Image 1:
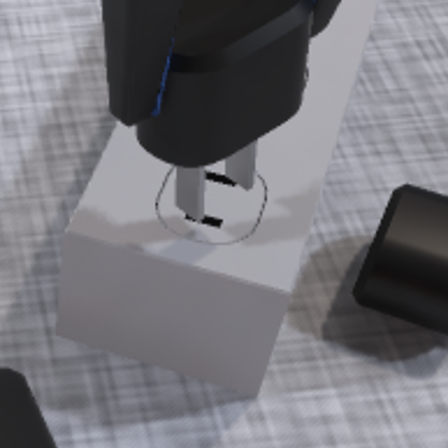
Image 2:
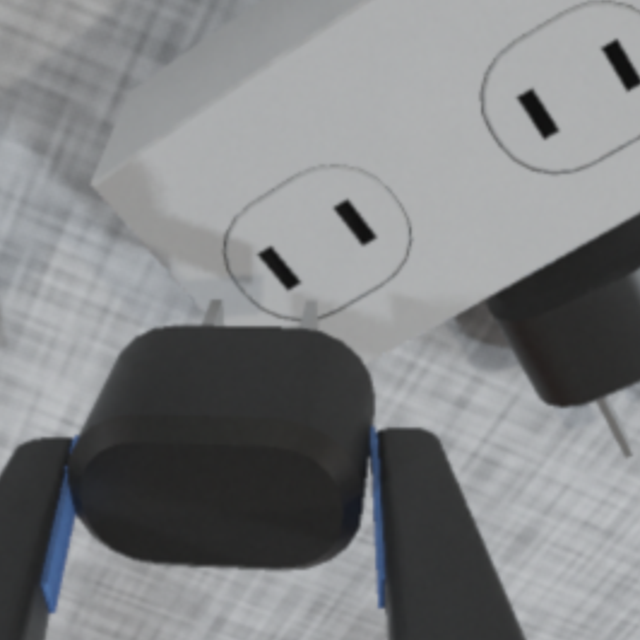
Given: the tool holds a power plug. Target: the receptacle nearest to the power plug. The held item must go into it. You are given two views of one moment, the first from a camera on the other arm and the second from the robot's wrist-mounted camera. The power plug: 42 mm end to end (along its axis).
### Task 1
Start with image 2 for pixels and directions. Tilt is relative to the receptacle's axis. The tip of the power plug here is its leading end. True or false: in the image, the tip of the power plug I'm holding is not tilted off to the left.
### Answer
True
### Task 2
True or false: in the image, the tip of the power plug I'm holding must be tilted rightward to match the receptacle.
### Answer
False
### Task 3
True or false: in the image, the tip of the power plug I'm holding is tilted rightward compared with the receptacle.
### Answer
True
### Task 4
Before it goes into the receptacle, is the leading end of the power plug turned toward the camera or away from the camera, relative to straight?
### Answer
away
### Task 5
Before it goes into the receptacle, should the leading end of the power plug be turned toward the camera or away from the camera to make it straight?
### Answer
toward
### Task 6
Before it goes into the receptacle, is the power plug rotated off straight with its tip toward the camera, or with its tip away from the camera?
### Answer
It's rotated with its tip away from the camera.
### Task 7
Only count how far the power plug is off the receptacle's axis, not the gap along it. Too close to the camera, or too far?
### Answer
Too far.
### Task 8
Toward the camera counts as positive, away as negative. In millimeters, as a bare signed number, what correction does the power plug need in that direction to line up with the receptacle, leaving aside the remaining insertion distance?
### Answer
7
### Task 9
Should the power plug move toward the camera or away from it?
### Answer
toward
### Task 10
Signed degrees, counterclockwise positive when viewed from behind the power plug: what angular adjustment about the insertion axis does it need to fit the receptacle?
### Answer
+33
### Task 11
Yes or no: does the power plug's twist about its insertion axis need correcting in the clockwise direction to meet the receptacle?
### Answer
No
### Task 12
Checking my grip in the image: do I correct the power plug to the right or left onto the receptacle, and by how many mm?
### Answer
Right, 6 mm
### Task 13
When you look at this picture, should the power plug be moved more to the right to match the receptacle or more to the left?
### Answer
right
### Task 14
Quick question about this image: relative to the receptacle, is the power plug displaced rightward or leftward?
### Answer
It's displaced leftward.
